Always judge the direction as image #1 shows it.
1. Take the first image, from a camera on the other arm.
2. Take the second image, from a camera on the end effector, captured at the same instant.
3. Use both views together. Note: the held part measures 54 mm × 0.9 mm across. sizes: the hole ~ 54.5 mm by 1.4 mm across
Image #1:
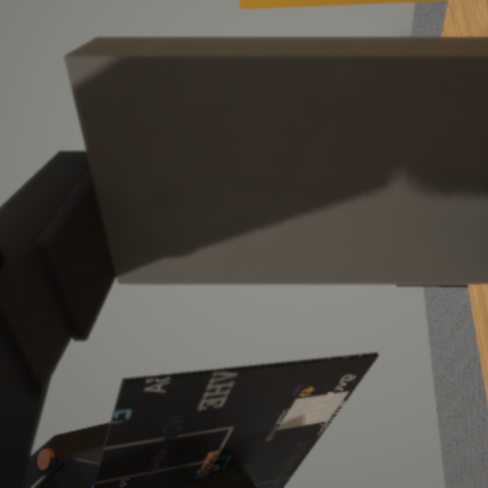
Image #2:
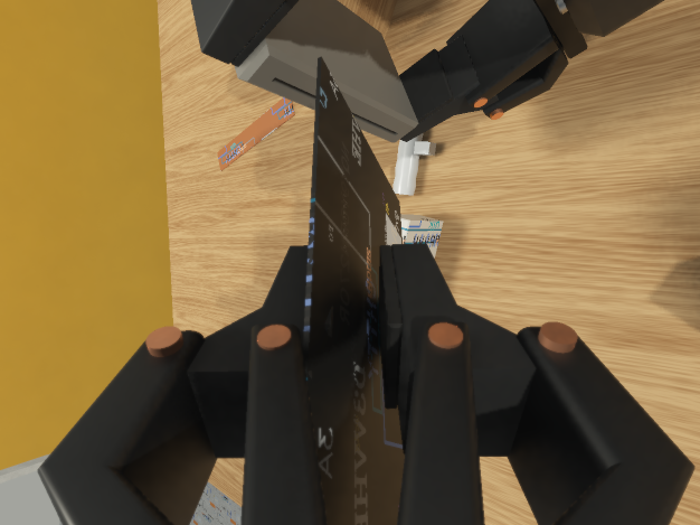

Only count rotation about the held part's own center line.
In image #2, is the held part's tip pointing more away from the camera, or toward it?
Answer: Away
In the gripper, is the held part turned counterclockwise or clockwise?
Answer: Clockwise
